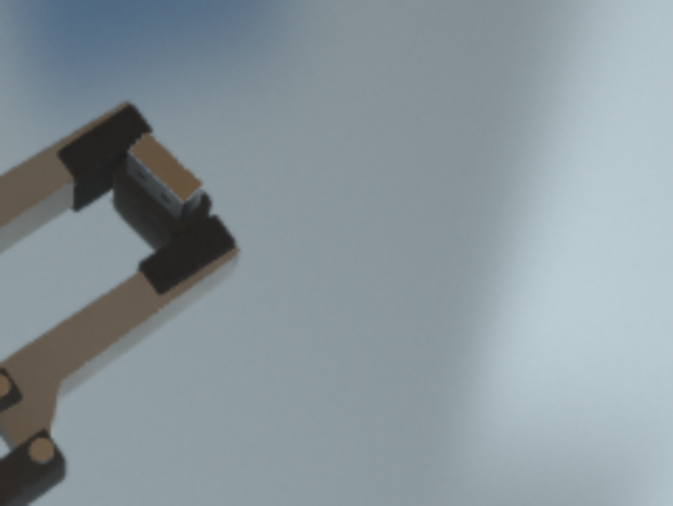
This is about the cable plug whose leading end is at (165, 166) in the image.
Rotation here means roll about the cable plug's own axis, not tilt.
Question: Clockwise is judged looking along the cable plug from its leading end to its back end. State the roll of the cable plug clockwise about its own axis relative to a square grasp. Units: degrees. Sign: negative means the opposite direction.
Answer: -10
